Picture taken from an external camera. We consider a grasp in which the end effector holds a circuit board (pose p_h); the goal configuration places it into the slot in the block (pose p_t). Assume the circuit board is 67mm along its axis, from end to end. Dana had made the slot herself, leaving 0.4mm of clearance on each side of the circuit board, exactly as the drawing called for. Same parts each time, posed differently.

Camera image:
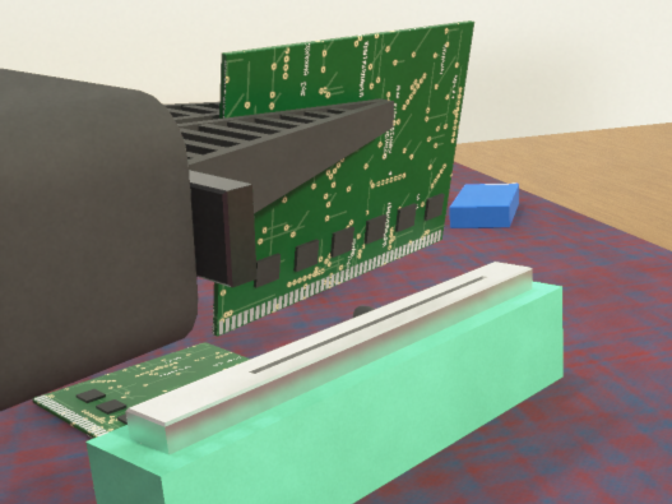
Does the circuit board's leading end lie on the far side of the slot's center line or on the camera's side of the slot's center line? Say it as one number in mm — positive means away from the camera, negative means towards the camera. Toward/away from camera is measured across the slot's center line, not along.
5

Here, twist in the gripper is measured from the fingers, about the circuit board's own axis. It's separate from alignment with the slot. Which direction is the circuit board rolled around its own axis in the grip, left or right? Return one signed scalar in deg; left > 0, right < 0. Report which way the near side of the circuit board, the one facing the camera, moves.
0

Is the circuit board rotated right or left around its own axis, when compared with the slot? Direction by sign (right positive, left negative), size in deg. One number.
4

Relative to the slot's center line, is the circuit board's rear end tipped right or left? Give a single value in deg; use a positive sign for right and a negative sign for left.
10

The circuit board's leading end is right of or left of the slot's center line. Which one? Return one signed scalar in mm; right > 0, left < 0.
-11

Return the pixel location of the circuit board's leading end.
(342, 281)

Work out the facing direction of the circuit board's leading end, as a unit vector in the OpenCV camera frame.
[-0.13, 0.88, 0.45]

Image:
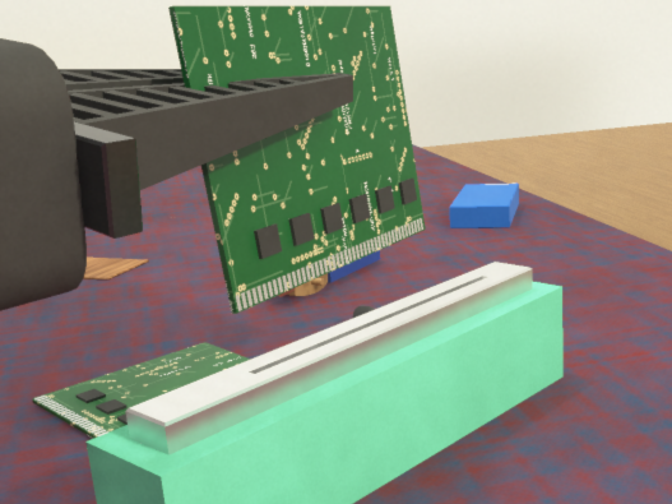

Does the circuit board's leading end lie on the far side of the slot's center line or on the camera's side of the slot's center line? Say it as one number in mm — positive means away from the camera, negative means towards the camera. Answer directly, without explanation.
-1

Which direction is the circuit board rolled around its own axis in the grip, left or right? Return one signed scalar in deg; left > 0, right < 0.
-13

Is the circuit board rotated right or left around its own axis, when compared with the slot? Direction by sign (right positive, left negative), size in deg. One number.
13

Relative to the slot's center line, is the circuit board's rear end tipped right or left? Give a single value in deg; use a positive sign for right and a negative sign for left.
-5

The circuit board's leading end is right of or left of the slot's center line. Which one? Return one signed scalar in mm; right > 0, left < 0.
-10

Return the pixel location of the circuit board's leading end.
(343, 265)

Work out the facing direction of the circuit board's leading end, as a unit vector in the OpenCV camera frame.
[0.16, 0.96, 0.22]

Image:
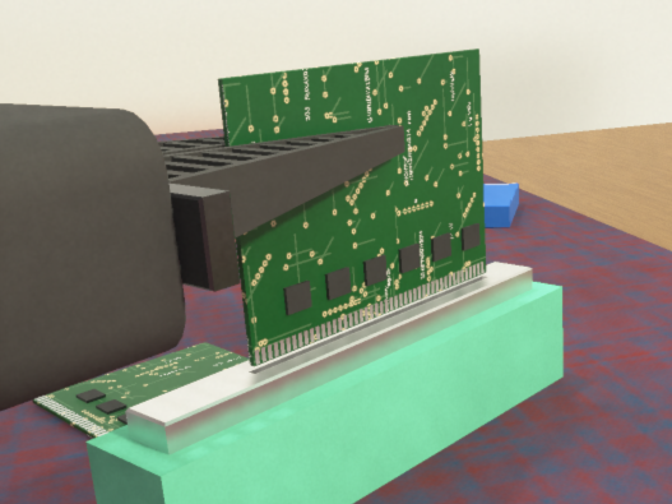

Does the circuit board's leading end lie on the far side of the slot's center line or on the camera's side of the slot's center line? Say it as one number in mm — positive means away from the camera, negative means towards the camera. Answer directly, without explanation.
0

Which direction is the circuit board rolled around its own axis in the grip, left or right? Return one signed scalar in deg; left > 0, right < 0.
0

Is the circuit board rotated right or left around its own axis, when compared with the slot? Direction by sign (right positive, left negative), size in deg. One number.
0

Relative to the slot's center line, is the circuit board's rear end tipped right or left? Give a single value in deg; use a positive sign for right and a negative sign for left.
0

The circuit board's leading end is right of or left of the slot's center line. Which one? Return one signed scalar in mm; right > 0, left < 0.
0

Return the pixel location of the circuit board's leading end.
(383, 313)

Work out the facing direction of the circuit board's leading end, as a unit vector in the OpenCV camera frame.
[0.05, 0.95, 0.30]

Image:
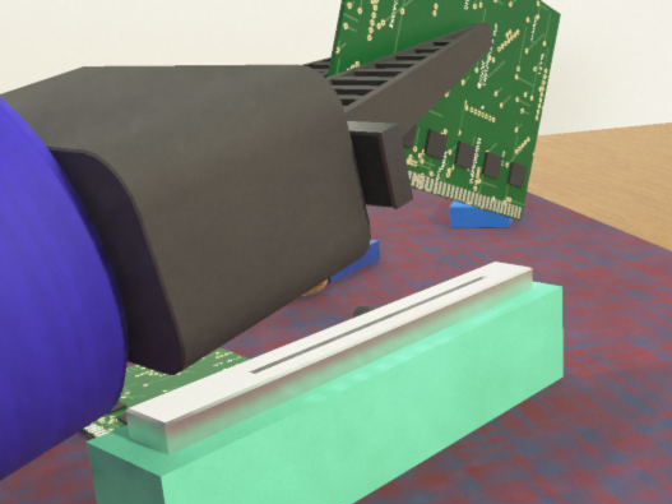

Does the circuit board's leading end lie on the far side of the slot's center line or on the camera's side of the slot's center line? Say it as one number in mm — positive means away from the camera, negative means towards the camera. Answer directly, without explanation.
18

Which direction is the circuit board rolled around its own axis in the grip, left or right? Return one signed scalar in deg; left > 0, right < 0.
0

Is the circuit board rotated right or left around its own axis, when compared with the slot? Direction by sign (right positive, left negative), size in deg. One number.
0

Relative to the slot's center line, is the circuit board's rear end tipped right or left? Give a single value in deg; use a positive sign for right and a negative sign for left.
14

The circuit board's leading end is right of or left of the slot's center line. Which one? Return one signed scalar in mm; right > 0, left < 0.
15

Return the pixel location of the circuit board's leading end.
(430, 193)

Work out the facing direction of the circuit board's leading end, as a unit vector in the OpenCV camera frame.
[-0.19, 0.98, 0.02]

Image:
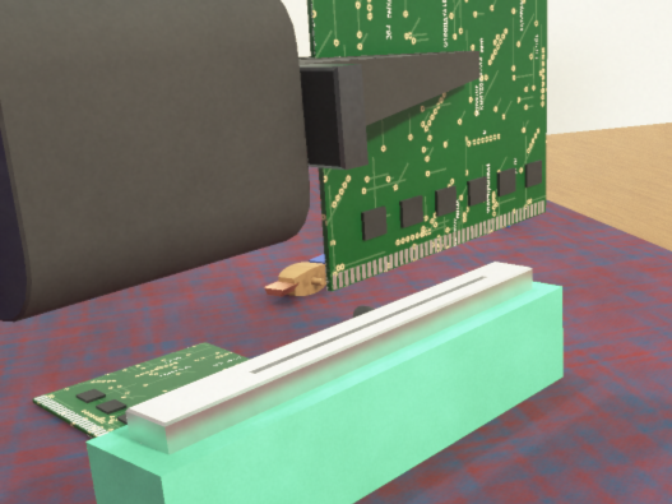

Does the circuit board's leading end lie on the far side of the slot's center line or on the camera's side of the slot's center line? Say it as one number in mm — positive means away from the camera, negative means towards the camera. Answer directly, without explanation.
1

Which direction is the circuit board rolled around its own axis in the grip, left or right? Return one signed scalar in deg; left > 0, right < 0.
0

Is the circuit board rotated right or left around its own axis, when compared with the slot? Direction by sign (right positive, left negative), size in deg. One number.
1

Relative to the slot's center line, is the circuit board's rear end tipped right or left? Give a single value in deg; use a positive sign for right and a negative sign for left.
1

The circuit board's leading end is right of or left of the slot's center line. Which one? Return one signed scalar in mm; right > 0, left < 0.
19

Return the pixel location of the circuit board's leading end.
(450, 246)

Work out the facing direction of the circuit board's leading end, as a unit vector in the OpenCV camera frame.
[0.03, 0.95, 0.32]

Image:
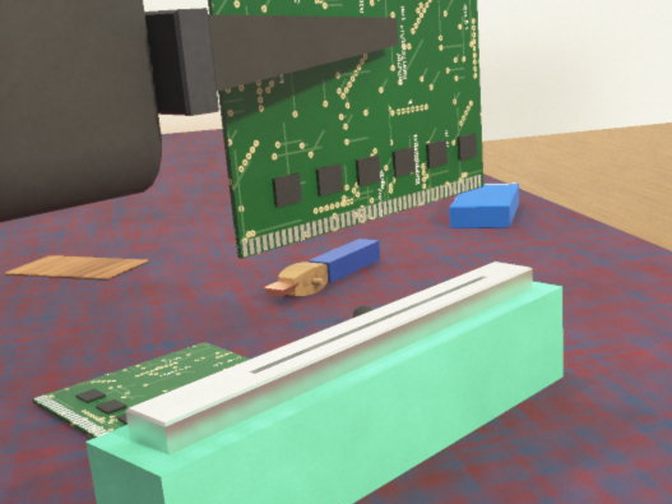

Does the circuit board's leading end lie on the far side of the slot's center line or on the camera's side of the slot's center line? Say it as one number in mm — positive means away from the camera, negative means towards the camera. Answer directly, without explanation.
0

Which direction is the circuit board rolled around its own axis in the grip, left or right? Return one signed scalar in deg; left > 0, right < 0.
0

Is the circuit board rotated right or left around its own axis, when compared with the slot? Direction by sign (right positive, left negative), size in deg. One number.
0

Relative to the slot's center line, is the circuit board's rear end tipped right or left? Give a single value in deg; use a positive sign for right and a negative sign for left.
0

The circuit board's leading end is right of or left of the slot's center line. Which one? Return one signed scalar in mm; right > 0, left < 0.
0

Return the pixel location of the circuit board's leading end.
(376, 217)

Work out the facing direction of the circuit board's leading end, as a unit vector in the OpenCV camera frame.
[0.05, 0.95, 0.30]

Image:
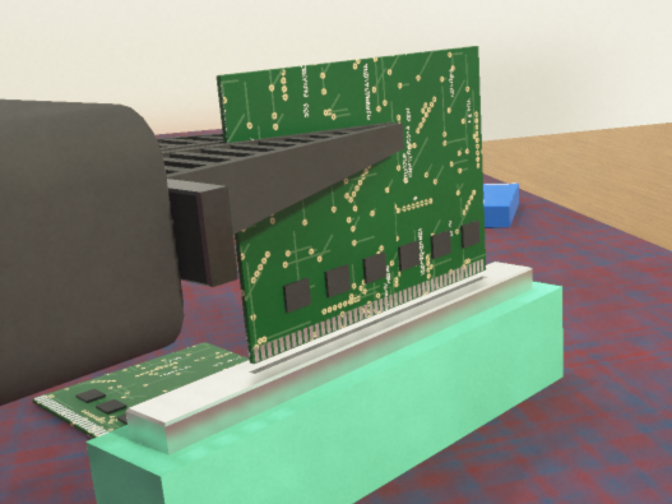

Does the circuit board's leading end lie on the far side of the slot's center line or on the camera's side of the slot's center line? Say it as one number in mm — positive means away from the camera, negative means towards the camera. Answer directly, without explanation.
0

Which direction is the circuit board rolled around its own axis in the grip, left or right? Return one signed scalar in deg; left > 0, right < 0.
0

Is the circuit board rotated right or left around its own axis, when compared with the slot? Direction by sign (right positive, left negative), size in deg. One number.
0

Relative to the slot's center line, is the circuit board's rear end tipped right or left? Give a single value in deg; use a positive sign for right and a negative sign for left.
0

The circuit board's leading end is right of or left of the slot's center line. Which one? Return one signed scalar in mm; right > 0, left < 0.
0

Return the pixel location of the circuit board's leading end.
(382, 311)

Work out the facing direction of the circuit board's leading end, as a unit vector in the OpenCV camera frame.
[0.05, 0.95, 0.30]

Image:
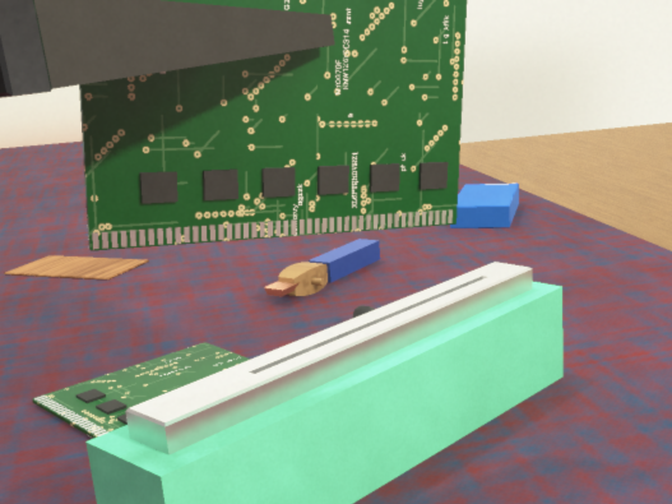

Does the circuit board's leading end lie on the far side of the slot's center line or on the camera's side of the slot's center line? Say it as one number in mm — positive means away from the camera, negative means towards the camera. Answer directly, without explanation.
-21

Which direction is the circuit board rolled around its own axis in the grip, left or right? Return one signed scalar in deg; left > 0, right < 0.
20

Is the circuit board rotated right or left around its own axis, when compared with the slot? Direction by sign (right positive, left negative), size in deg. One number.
-21

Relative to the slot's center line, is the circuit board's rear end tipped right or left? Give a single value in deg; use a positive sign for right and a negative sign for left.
5

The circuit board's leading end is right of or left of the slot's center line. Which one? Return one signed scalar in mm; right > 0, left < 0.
-22

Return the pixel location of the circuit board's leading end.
(290, 235)

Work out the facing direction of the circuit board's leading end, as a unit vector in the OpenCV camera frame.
[-0.04, 0.96, 0.27]
